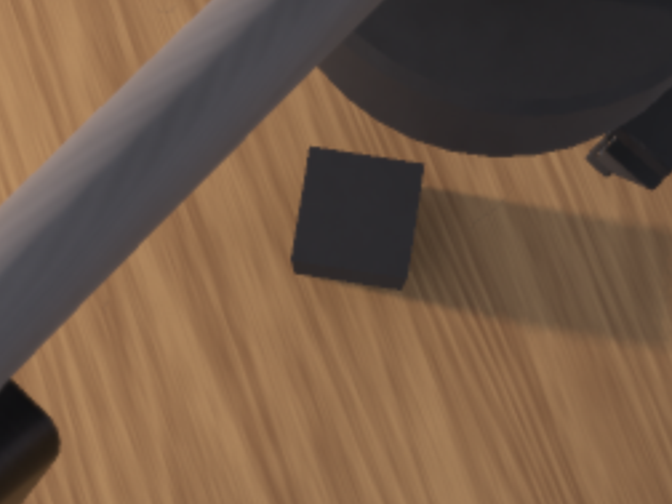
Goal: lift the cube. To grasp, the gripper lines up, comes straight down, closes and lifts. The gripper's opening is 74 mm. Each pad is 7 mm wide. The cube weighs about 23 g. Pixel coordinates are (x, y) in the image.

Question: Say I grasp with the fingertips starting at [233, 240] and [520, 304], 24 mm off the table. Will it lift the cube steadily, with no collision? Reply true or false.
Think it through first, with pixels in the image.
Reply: Way in: clear.
The fingers overlap it by 5 mm from their tips.
Width at the pads: 29 mm
Once gripped, the pads press on it about 5° from head-on.
Weight: about 23 g
Center of mass: [357, 220], 13 mm horizontally from the middle of where it's gripped
The pads can hold that.
Answer: true
